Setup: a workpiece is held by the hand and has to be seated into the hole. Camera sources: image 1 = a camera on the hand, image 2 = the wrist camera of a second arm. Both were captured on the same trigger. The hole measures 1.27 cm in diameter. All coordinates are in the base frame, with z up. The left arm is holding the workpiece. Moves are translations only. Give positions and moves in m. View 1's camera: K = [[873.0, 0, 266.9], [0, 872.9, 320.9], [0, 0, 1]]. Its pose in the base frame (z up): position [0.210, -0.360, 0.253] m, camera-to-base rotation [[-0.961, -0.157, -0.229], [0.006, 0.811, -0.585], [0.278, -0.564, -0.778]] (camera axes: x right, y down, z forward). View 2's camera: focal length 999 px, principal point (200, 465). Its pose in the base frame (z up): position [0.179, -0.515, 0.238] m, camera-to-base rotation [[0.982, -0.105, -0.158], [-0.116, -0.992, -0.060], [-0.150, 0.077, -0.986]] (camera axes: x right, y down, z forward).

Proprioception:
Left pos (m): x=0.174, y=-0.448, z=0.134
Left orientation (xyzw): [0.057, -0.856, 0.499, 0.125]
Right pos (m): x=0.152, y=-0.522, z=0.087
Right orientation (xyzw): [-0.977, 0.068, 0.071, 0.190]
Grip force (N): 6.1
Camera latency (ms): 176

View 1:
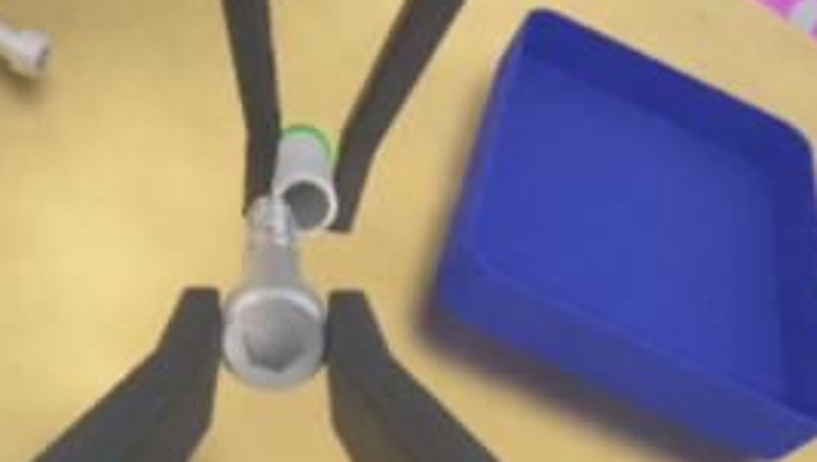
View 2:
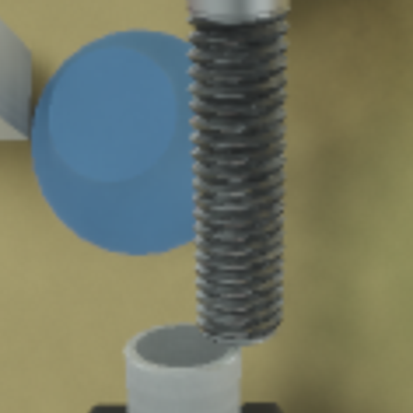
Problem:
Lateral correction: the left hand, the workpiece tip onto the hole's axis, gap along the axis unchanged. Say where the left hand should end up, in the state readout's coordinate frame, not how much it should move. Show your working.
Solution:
Now at x=0.174, y=-0.448, z=0.134
Move by x=-0.007, y=-0.001, z=0.005
x: 0.174 - 0.007 = 0.167
y: -0.448 - 0.001 = -0.449
z: 0.134 + 0.005 = 0.139
So: x=0.167, y=-0.449, z=0.139
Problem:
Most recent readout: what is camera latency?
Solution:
176 ms
